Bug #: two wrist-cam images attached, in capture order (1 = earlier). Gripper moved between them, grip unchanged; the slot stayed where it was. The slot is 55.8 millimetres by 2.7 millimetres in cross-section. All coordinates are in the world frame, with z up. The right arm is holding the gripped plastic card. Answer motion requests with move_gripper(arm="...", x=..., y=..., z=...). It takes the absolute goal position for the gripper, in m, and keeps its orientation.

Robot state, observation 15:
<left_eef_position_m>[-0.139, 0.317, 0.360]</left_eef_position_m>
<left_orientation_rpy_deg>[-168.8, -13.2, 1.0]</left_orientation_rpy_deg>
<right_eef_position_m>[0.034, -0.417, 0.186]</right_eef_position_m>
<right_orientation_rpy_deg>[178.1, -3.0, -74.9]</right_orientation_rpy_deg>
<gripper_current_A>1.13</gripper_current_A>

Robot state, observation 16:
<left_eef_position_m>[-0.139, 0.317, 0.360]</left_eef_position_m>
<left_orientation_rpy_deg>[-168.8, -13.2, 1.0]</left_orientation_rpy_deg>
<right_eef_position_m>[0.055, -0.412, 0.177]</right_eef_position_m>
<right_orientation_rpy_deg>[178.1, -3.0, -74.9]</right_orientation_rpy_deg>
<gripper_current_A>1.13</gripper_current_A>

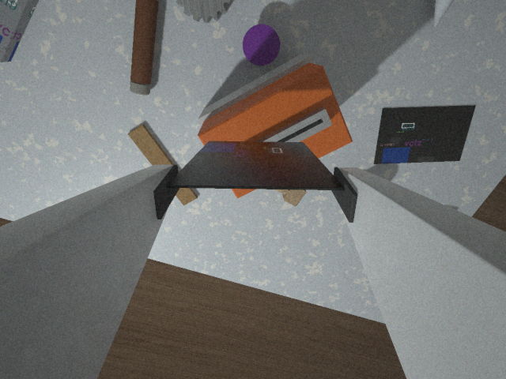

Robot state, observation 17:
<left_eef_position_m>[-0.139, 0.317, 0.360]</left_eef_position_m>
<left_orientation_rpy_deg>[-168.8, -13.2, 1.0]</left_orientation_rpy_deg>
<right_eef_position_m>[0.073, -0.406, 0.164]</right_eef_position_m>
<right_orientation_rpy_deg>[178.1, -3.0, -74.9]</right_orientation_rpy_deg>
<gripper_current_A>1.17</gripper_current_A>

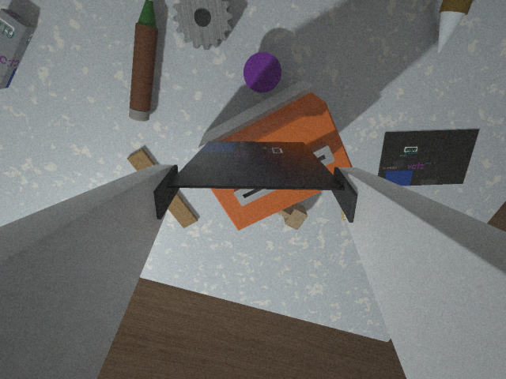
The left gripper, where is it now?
[-0.139, 0.317, 0.360]
